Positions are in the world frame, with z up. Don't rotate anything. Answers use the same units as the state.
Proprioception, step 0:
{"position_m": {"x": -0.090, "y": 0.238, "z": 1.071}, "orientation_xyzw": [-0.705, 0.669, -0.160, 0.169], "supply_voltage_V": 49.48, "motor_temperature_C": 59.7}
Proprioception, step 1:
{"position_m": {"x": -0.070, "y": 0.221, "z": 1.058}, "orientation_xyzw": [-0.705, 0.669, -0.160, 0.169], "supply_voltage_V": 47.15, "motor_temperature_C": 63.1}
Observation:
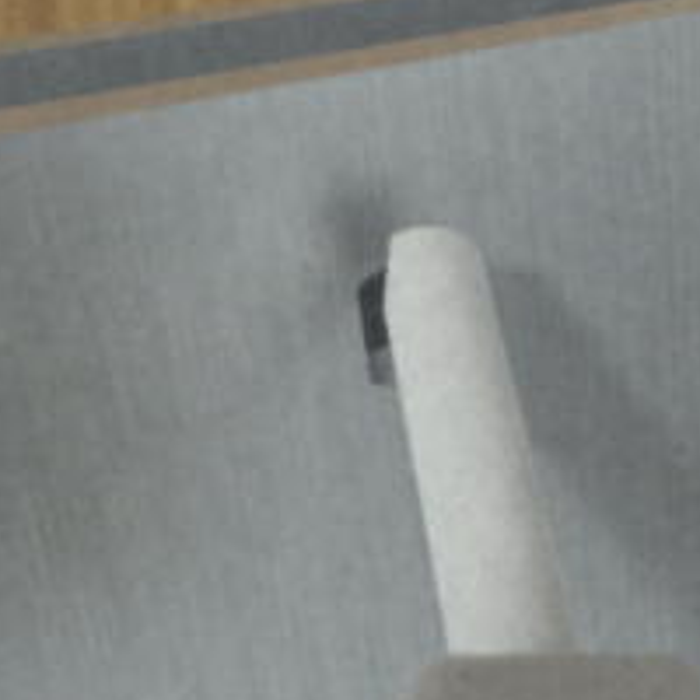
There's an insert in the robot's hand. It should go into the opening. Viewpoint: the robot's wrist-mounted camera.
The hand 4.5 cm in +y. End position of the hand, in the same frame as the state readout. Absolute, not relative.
{"x": -0.070, "y": 0.266, "z": 1.058}
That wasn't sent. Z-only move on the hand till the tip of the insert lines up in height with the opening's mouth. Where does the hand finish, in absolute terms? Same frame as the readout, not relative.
{"x": -0.070, "y": 0.221, "z": 1.052}
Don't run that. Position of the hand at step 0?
{"x": -0.090, "y": 0.238, "z": 1.071}
